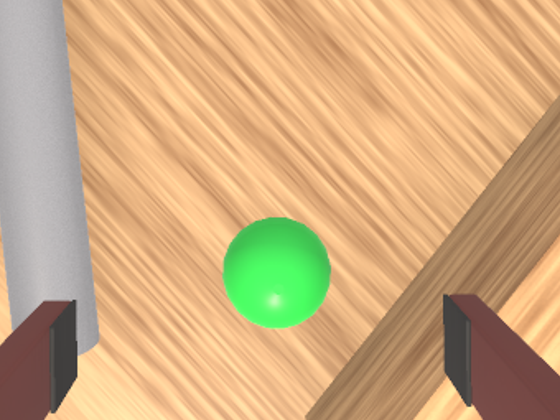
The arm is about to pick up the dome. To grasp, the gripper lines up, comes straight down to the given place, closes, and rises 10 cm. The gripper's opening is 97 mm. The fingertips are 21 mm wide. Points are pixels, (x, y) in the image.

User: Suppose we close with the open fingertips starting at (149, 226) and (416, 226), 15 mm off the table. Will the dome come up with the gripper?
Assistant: No.
